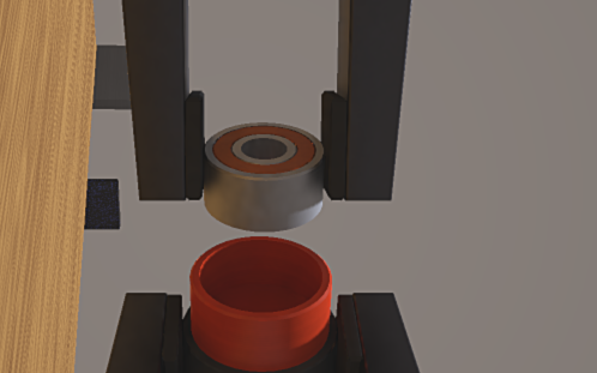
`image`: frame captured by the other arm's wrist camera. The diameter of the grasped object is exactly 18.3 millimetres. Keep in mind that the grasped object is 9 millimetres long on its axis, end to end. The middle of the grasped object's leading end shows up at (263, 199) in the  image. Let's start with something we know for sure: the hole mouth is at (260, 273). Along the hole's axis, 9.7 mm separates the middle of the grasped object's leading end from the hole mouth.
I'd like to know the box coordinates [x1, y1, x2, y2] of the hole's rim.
[199, 240, 322, 312]
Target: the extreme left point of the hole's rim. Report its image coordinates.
(199, 272)
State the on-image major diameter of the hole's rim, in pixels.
123 px
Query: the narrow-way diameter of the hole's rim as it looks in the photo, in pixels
72 px
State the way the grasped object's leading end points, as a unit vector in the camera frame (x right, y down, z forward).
[0.00, 0.86, 0.51]
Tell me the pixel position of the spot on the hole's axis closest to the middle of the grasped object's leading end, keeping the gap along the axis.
(261, 220)
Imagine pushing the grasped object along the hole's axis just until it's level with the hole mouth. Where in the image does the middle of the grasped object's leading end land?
(262, 251)
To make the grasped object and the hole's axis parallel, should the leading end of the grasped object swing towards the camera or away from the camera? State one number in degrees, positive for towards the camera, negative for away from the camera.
0
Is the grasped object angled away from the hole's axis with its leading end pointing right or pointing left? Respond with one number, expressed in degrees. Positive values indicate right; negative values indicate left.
0
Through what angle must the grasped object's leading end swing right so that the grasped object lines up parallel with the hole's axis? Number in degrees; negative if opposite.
0
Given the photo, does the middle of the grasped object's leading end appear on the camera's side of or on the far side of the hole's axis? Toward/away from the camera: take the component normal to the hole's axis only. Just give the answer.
far side
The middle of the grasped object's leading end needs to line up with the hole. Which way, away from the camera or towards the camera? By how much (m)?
towards, 0.006 m
